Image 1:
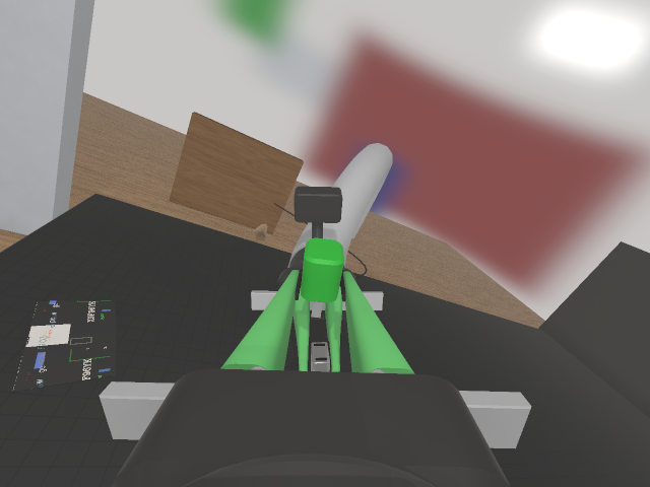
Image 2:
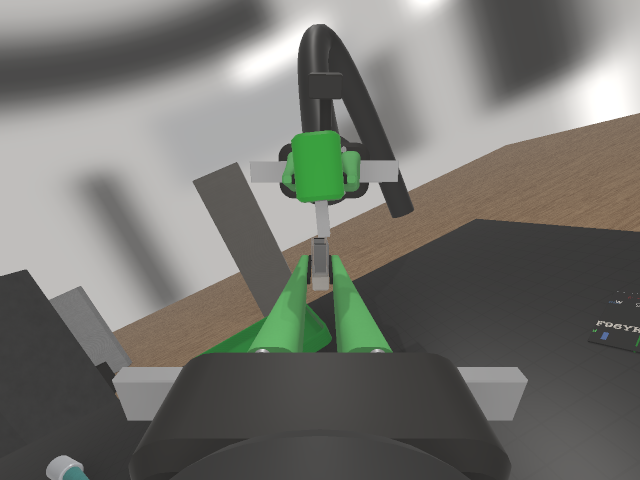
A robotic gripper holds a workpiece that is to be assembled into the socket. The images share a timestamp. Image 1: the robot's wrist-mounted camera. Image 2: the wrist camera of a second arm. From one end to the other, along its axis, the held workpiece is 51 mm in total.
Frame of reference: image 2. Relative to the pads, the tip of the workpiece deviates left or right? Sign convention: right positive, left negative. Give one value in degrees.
5

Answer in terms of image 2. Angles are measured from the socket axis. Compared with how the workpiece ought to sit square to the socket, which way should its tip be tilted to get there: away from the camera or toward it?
Away from the camera

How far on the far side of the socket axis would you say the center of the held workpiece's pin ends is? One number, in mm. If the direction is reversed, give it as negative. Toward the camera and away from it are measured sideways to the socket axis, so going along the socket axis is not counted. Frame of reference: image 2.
-28.4

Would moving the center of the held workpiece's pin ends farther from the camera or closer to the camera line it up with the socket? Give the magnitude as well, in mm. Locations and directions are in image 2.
farther, 28.4 mm

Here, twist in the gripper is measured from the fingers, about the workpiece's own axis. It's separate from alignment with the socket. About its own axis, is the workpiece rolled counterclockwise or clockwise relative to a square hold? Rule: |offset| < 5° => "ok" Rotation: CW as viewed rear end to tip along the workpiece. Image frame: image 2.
ok

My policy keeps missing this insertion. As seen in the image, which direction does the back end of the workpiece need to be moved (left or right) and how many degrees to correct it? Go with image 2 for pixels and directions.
Right, 5 degrees

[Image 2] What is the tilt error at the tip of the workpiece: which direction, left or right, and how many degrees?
Right, 5°

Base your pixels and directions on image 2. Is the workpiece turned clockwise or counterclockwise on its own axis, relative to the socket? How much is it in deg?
clockwise, 5°

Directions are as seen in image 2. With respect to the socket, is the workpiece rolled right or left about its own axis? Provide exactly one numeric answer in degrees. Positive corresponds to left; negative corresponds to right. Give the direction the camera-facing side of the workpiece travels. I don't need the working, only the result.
5

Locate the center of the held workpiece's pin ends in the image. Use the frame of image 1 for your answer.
(316, 310)

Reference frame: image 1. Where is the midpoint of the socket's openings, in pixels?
(320, 351)

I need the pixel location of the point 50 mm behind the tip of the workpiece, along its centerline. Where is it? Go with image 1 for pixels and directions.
(324, 249)

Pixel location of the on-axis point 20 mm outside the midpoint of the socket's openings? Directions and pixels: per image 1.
(321, 324)

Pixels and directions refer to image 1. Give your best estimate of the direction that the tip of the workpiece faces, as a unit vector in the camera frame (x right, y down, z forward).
[-0.12, 0.87, 0.49]

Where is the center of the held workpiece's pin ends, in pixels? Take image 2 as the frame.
(324, 236)

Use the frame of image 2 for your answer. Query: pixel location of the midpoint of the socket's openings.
(319, 241)

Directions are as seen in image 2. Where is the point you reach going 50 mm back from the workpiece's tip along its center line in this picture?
(316, 140)

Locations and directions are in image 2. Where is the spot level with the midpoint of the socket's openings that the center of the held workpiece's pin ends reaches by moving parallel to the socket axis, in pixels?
(324, 255)

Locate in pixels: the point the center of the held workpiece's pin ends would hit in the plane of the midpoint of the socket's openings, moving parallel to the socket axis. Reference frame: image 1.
(315, 323)

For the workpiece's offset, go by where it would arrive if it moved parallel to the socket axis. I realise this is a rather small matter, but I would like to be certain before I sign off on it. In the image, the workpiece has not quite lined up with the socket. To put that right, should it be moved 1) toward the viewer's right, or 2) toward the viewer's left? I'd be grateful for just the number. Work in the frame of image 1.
1
